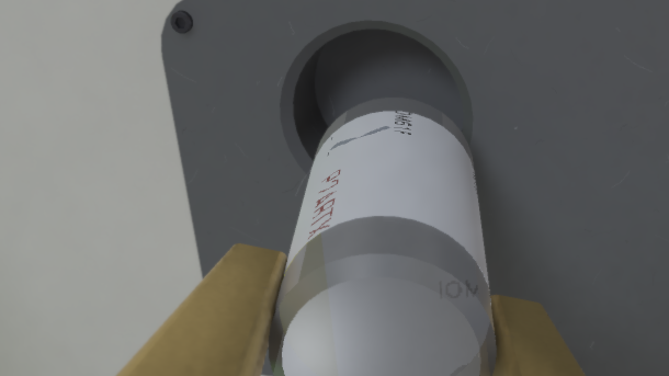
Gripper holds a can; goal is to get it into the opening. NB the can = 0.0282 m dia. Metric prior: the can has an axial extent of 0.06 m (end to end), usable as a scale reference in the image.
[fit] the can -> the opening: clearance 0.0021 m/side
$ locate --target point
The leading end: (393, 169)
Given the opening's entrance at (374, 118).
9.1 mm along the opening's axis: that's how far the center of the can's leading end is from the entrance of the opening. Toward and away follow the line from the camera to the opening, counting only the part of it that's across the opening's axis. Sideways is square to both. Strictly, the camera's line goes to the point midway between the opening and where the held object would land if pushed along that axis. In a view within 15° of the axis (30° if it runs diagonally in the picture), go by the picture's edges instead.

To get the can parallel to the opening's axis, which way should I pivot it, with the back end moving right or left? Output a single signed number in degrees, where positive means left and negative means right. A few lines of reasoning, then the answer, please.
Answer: Leading end at (393, 169)
50 mm back along its center line: (383, 319)
If it were straight, that would be at (322, 312)
The difference has a component of 56.2 px right
At about 7.6 px/mm, that's 56.2 / 7.6 = 7.4 mm
Its back end leans asin(7.4 / 50) = 9° that way, so its leading end points left
Answer: 9

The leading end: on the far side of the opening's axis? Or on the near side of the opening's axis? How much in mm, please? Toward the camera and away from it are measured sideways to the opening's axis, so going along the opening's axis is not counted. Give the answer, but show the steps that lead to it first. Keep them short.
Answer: Leading end at (393, 169), opening at (374, 118)
Gap along the axis ≈ 9.1 mm
Pushed straight in, it lands at (402, 150)
Its miss has a component of 14.1 px to the far side
Scale that way ≈ 4.99 px/mm
Offset = 14.1 / 4.99 = 2.8 mm
Answer: 2.8 mm to the far side

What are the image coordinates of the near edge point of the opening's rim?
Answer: (414, 43)

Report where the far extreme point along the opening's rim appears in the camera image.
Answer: (337, 187)

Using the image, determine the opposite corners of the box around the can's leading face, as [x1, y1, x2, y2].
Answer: [326, 104, 461, 229]
